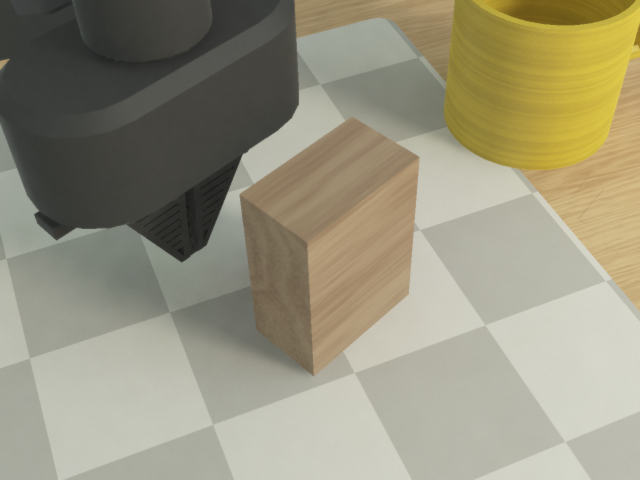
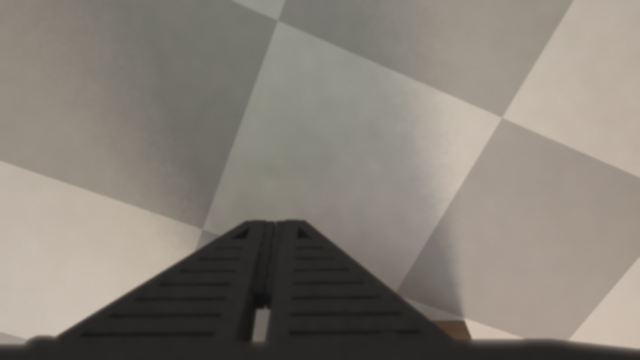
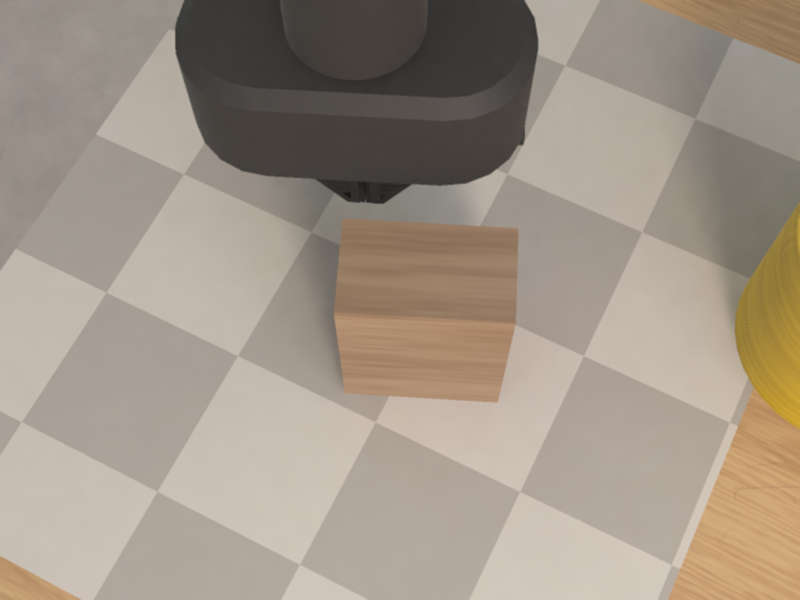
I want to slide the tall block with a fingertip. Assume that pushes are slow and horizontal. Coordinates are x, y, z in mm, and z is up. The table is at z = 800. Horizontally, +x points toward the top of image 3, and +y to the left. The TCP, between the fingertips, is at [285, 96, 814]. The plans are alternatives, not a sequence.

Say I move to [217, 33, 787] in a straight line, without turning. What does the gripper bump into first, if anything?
The tall block

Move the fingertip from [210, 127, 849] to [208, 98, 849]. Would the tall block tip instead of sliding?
No

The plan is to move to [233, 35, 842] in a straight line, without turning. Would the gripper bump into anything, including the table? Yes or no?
Yes
